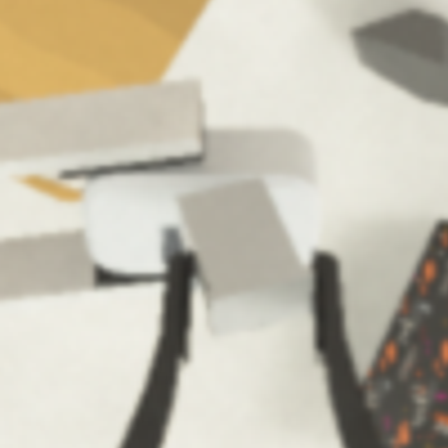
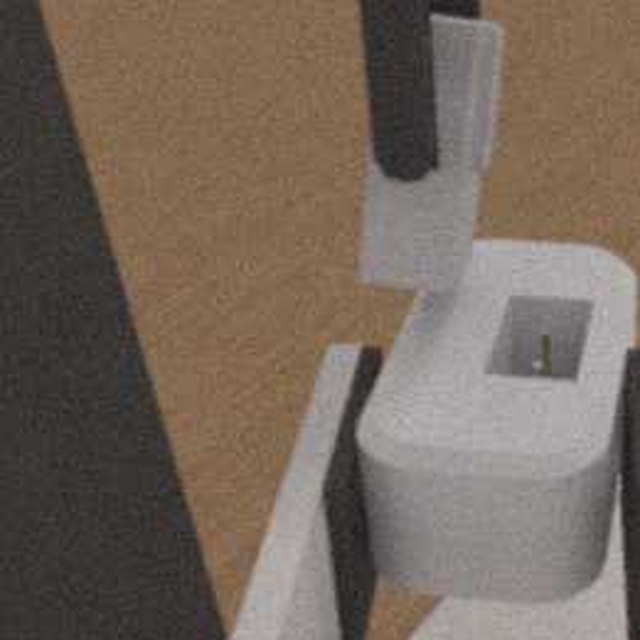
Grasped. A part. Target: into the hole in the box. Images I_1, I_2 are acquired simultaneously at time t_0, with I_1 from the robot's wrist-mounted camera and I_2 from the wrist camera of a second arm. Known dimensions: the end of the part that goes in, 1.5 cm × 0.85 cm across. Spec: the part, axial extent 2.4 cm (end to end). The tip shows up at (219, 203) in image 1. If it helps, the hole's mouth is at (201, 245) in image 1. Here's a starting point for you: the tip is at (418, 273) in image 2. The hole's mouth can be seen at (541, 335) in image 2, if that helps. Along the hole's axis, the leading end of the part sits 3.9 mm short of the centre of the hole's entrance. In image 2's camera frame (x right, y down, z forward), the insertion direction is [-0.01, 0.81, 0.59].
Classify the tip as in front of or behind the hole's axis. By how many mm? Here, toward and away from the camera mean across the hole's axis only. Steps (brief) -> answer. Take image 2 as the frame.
Image 2: tip at (418, 273), hole at (541, 335)
Image 1: tip at (219, 203), hole at (201, 245)
Let g be the gap along the axis, d the offset away from image 2's camera, and s the offset to the right in image 2
s ≈ -11.8 mm
In image 2 it looks 6.3 mm out along the axis: 0.86 g + 0.51 d + 0.03 s = 6.3
In image 1 it looks 2.7 mm across the axis (right is positive): 0.96 d + 0.28 s = 2.7
Solving: g = 4.0 mm, d = 6.3 mm
Final answer: behind, 6.3 mm
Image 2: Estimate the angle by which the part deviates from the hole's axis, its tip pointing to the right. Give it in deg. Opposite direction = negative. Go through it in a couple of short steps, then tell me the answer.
Tip at (418, 273)
20 mm back along its center line: (436, 63)
If it were straight, that would be at (403, 74)
The difference has a component of 32.2 px to the right
At about 10.98 px/mm, that's 32.2 / 10.98 = 2.9 mm
Its tail end leans asin(2.9 / 20) = 8° that way, so its tip points to the left
Final answer: -8
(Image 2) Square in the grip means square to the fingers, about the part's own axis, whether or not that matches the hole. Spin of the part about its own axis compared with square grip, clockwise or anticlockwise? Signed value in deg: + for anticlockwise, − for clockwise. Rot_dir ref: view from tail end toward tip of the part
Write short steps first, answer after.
Across its tip, its midline runs from (375, 267) to (460, 279)
Square in the fingers, that would run from (376, 266) to (460, 279)
So it's rolled about 2° anticlockwise
Final answer: 2
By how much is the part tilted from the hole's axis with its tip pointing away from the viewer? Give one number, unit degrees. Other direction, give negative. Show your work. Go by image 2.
If it were straight, the part would be seen about 62° from end-on
It's seen about 78° from end-on
Its tail end leans 78 - 62 = 16° away from the viewer, so its tip points toward the viewer
Final answer: -16
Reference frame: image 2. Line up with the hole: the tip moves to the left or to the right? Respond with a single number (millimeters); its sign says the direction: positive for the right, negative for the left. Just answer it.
11.8
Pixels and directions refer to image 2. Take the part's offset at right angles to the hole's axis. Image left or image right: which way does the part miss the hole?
Image left
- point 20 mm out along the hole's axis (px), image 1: (196, 324)
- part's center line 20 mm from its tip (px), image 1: (255, 288)
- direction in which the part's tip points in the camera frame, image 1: [-0.30, -0.70, 0.65]
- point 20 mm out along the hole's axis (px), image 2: (539, 139)
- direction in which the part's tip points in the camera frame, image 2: [-0.13, 0.93, 0.34]
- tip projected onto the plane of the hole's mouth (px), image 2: (420, 307)
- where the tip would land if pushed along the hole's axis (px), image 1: (220, 188)
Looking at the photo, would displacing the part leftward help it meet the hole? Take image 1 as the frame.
Yes
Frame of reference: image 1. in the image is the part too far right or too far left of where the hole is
too far right
